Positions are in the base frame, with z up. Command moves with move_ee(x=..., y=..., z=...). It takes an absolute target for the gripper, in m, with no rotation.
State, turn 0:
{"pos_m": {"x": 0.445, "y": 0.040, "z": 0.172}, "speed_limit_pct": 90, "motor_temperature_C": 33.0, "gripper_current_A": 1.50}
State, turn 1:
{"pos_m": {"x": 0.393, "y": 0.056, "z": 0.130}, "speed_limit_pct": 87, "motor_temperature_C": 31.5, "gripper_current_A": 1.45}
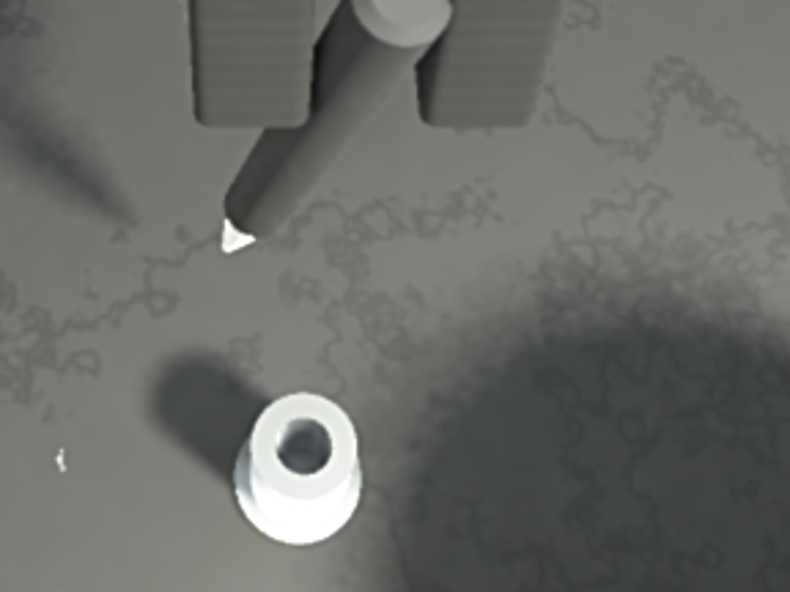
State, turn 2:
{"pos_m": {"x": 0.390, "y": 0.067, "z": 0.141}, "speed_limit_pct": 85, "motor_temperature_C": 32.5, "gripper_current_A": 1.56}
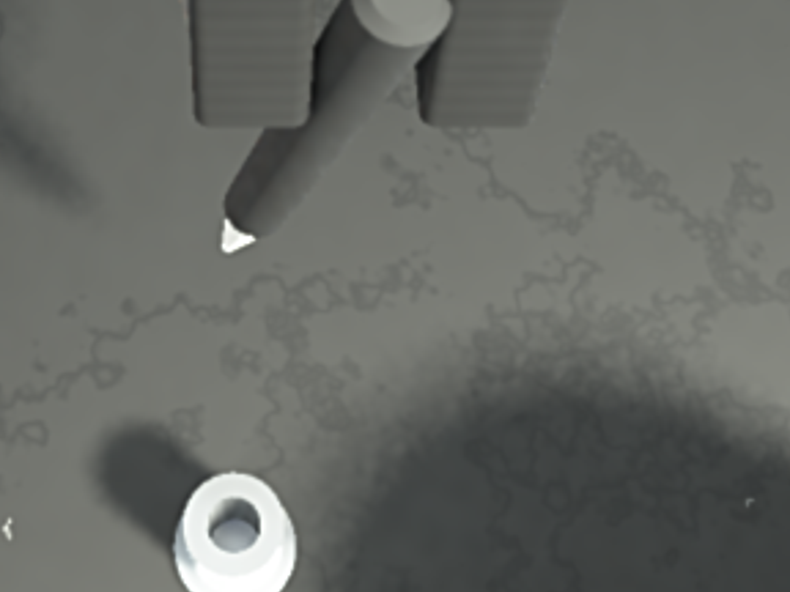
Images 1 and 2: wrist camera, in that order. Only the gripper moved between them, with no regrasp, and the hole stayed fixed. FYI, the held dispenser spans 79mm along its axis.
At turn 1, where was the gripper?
{"x": 0.393, "y": 0.056, "z": 0.130}
